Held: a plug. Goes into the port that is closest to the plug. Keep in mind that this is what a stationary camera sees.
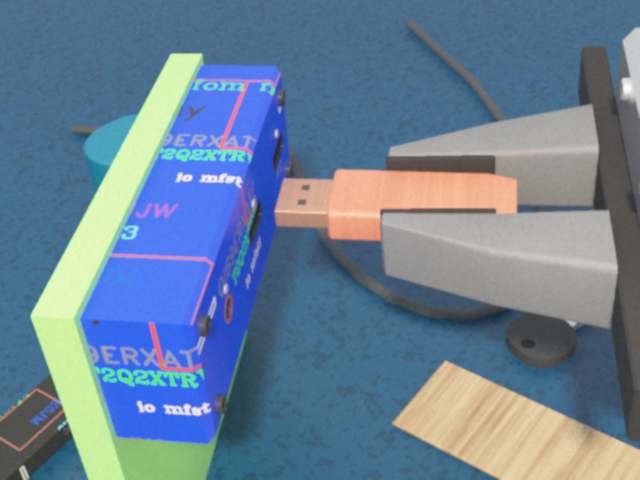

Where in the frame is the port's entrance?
(255, 222)
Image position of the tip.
(279, 201)
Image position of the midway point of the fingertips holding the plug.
(385, 209)
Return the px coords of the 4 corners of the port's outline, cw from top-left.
(260, 196), (262, 214), (251, 249), (248, 231)
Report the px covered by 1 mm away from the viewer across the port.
1.0
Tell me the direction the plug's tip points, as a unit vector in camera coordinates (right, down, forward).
[-0.99, -0.04, 0.16]
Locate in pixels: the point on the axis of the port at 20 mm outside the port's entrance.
(345, 226)
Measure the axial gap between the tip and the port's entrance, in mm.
4.1 mm
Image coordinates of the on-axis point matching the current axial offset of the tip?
(274, 223)
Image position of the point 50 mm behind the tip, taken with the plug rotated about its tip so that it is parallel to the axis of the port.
(505, 209)
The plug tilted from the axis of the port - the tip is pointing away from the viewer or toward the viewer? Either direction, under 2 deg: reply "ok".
ok
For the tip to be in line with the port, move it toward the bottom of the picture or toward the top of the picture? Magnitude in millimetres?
down, 4.8 mm
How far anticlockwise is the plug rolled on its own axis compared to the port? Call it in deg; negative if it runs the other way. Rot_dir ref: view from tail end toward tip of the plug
+2
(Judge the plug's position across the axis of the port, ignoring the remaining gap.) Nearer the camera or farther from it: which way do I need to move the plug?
Nearer the camera.
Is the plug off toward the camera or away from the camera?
away from the camera
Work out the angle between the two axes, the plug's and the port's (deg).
0 deg
